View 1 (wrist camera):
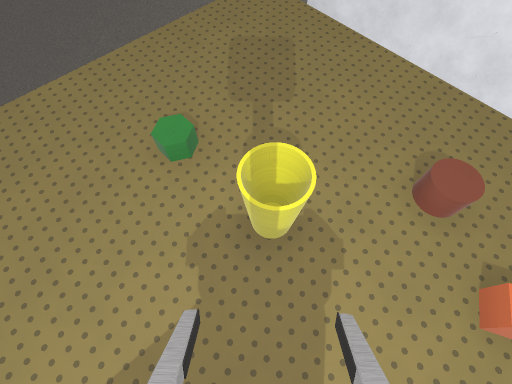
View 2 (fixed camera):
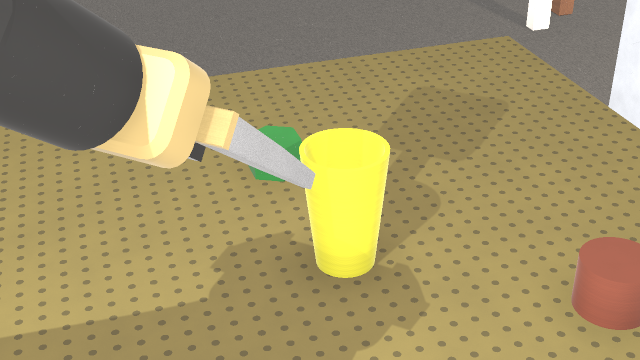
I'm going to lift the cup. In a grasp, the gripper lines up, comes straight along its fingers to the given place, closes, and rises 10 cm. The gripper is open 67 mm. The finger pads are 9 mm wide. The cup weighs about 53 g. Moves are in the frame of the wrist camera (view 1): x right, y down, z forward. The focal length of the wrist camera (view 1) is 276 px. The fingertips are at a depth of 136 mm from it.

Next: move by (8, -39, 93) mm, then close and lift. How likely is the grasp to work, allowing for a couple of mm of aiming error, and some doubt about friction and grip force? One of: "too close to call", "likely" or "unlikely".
unlikely

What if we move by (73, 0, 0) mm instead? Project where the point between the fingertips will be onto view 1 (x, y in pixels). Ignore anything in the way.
(416, 317)

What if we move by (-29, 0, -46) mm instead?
(185, 381)

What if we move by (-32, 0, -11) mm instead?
(197, 328)

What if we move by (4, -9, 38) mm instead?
(271, 276)
